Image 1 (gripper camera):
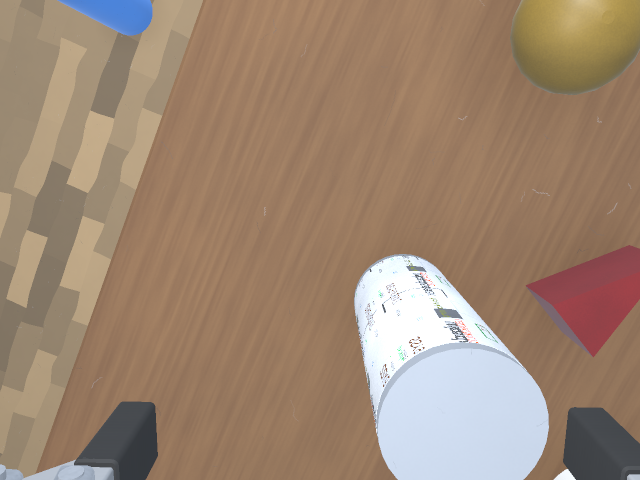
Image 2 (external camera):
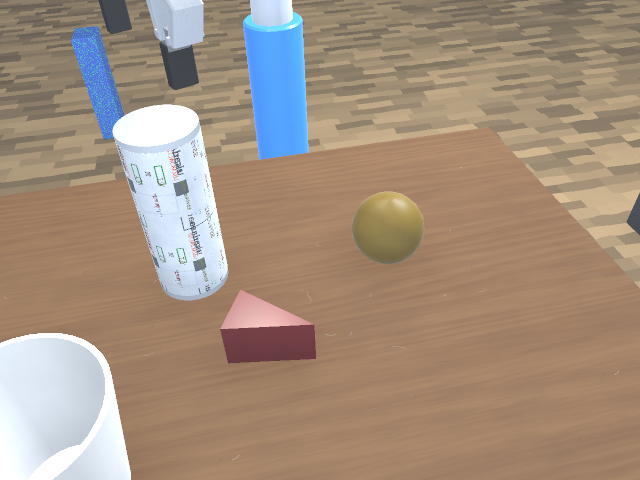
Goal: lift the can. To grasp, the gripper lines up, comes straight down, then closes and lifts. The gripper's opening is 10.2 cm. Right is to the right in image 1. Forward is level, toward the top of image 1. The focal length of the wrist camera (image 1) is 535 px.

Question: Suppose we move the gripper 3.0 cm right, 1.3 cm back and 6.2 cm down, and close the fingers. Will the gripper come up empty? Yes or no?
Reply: No
